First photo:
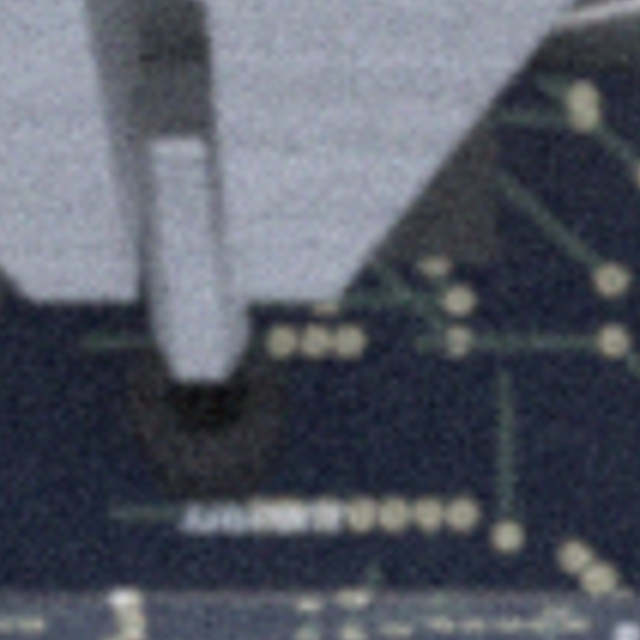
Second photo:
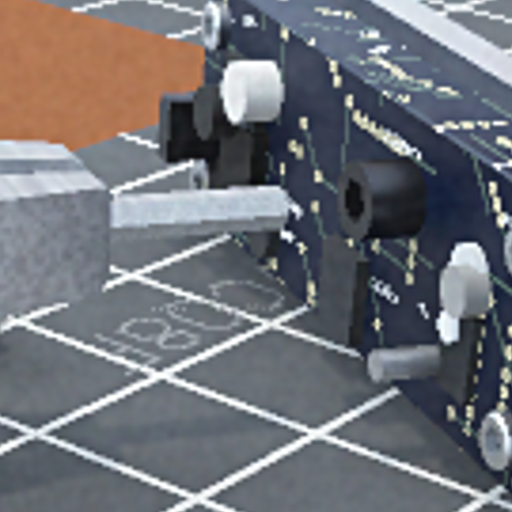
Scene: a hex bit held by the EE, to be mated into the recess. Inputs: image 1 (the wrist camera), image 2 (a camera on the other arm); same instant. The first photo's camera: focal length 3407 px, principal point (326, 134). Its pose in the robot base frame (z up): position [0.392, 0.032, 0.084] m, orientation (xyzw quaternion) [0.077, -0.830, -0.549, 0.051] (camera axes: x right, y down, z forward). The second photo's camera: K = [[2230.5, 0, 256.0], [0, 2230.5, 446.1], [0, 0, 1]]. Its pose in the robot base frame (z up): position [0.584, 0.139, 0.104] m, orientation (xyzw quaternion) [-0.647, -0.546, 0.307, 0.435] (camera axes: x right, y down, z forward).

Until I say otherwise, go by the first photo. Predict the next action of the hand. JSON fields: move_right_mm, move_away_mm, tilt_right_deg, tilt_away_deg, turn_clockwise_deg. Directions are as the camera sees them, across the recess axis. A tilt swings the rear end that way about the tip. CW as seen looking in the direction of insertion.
{"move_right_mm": 0.0, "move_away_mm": -0.1, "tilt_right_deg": 0, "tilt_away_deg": 0, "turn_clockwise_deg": 0}
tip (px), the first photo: (202, 342)
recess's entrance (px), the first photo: (207, 396)
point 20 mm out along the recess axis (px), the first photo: (194, 262)
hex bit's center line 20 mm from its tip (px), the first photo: (187, 195)
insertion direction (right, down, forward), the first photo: [0.00, 0.39, 0.92]
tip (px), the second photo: (282, 206)
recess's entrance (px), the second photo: (354, 201)
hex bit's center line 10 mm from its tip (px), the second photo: (194, 213)
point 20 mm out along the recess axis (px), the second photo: (180, 213)
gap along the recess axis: 8.4 mm
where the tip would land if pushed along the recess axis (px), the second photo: (354, 201)
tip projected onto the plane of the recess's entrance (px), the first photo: (207, 394)
